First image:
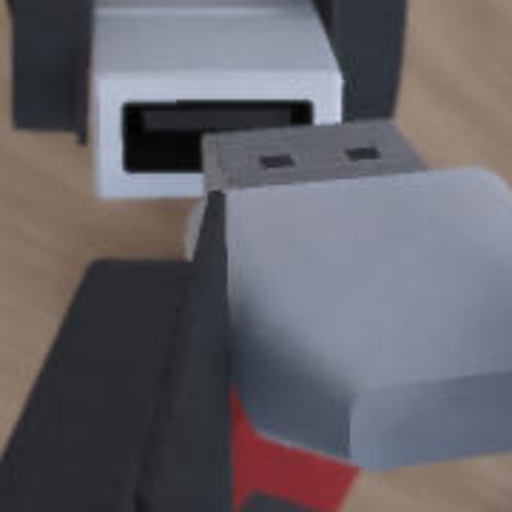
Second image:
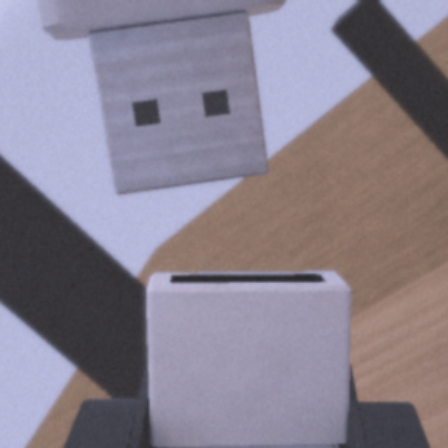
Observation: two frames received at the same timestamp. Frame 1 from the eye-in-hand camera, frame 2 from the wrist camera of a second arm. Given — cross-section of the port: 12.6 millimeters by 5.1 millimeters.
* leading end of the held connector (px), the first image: (297, 158)
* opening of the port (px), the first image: (218, 136)
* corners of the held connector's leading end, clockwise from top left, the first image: (201, 132), (390, 116), (389, 183), (203, 201)
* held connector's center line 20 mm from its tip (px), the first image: (385, 293)
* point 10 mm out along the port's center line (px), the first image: (229, 193)
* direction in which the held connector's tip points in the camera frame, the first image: [-0.29, -0.40, 0.87]
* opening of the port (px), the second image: (247, 278)
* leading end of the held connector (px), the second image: (192, 183)
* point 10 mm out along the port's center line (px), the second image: (247, 152)
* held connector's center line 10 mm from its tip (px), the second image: (172, 50)
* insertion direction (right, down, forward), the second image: [0.00, 0.96, 0.27]
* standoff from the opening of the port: 8 mm
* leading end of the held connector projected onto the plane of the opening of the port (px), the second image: (193, 281)
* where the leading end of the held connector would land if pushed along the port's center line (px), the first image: (285, 117)
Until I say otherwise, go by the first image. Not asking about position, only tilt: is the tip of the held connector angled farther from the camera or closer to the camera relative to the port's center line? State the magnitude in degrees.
2 degrees closer
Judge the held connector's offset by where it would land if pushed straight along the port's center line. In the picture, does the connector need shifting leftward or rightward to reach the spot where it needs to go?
It needs shifting leftward.
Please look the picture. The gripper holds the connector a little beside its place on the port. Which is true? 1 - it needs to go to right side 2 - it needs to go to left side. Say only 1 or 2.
2
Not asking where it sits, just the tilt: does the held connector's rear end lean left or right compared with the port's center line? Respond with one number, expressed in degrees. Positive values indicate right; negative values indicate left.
7
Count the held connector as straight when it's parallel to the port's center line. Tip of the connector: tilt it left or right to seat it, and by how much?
Right by 7°
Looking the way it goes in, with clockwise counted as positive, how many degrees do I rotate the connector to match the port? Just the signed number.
+2
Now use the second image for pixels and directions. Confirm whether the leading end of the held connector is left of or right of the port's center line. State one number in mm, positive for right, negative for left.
-4
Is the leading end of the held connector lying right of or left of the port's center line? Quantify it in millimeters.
4 mm left
